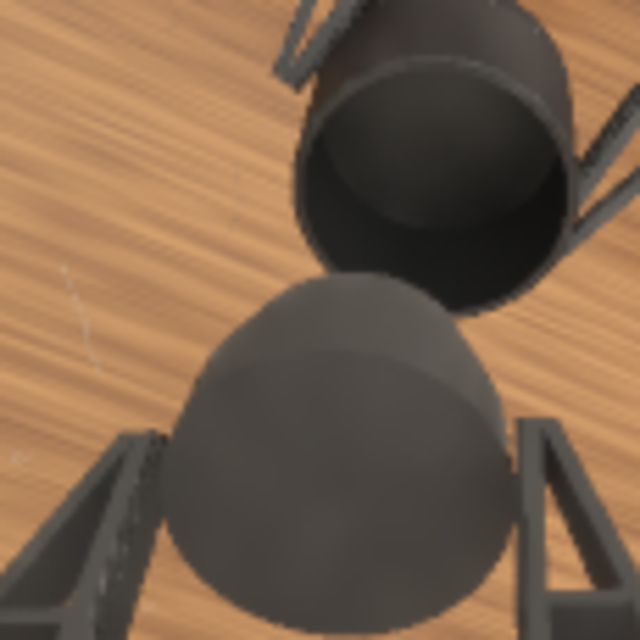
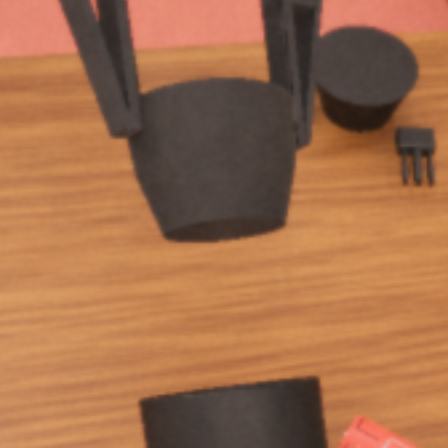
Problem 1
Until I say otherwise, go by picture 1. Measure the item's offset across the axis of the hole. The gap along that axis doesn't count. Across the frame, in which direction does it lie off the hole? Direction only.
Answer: left
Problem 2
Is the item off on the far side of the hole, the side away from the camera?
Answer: Yes
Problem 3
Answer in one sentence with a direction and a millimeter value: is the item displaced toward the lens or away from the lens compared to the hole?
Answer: It is displaced 7.3 mm away from the lens.
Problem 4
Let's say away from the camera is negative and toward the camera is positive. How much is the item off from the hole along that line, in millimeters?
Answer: -7.3 mm
